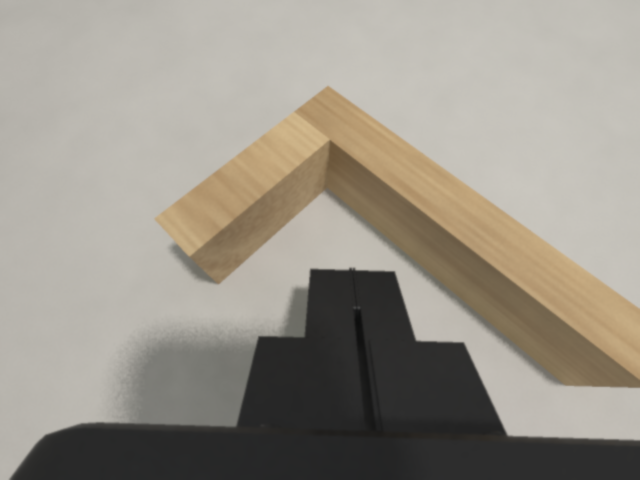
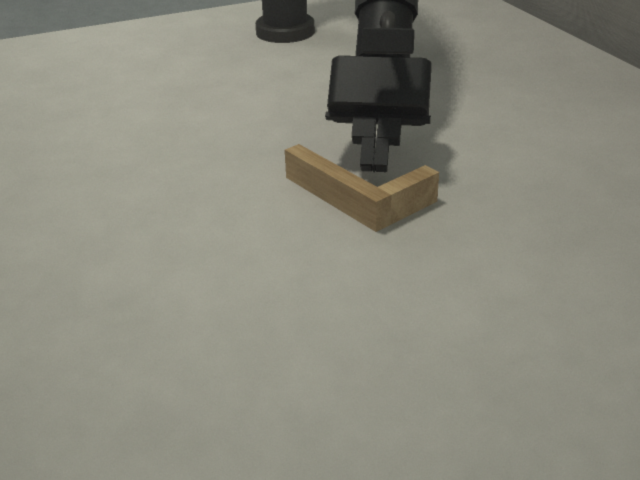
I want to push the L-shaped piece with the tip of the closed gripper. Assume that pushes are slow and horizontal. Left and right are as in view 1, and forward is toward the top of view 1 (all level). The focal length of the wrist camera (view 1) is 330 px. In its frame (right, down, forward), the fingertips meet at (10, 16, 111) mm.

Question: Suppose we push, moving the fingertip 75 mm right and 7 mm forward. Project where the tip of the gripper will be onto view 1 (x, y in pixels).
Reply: (567, 269)

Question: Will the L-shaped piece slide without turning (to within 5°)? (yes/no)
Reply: no
